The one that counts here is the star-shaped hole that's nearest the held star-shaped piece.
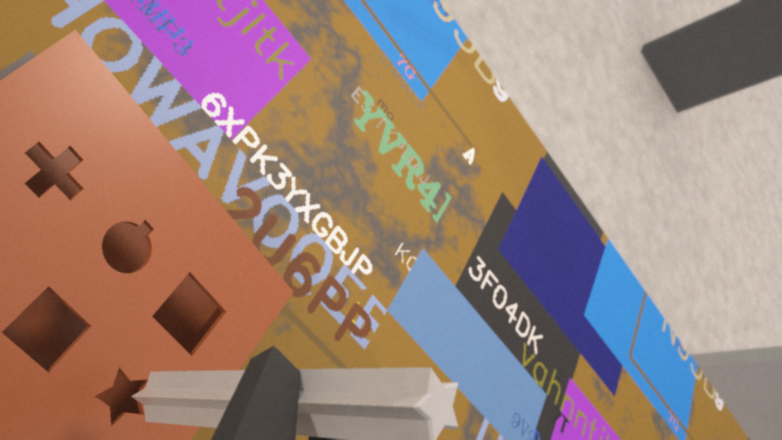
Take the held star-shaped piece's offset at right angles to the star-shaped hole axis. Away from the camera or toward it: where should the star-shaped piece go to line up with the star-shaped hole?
Away from it
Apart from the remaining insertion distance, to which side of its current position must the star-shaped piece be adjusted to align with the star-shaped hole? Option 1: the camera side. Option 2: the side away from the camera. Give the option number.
2
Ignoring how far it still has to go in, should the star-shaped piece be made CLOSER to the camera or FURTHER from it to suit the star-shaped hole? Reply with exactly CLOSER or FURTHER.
FURTHER
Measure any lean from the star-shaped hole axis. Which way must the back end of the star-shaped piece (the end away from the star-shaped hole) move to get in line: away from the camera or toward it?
Away from the camera
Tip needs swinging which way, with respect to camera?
Toward the camera.
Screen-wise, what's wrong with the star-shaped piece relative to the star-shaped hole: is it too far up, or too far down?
It's too far up on the screen.
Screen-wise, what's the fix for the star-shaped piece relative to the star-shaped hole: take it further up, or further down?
Take it further down on the screen.
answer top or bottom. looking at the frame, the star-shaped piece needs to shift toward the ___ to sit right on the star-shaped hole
bottom
